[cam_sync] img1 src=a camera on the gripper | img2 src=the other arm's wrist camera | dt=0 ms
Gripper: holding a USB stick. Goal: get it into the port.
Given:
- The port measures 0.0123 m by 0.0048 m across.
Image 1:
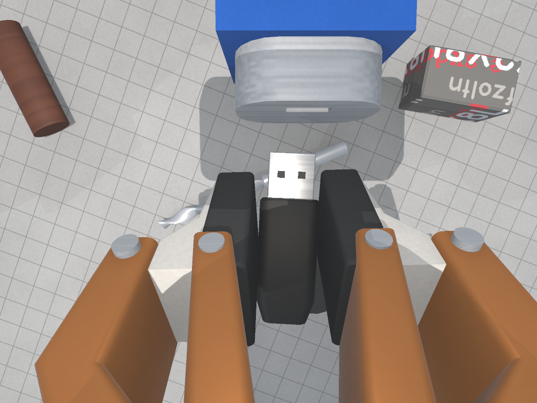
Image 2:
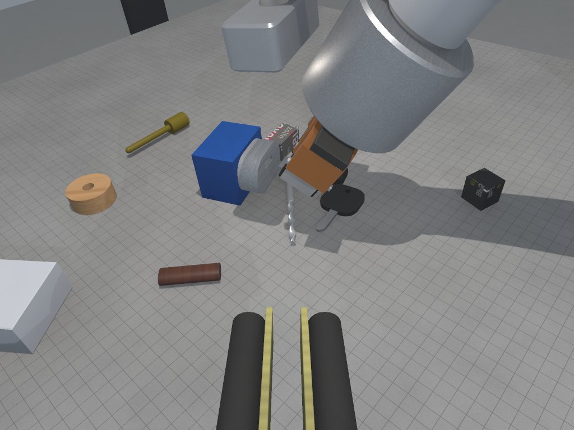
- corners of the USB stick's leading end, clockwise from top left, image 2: (285, 156), (285, 161), (278, 171), (278, 166)
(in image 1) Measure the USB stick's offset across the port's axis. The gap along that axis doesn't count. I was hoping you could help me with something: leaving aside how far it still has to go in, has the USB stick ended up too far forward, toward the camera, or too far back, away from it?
forward
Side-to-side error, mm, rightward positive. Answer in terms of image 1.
-4.2 mm
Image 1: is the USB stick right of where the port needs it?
no
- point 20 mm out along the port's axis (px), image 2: (295, 166)
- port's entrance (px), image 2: (268, 161)
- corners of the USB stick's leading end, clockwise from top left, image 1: (269, 151), (316, 153), (313, 155), (269, 153)
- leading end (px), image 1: (292, 153)
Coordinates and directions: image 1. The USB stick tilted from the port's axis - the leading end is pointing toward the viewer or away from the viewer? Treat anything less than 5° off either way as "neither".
neither
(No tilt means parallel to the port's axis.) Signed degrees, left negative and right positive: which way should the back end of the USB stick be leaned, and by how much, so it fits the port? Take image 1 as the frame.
+2.6°
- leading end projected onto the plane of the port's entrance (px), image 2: (265, 161)
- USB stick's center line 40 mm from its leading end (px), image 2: (338, 174)
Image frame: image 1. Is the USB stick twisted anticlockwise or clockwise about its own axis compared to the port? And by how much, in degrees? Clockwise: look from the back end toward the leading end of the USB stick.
anticlockwise, 1.6°
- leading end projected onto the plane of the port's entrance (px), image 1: (292, 106)
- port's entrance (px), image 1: (308, 109)
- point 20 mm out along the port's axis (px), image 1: (307, 183)
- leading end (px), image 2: (282, 163)
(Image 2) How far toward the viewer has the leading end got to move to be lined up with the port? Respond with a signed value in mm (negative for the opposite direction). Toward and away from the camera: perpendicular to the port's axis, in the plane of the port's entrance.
-6.0
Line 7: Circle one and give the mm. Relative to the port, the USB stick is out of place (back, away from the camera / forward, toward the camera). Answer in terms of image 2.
Forward, toward the camera, 6.0 mm
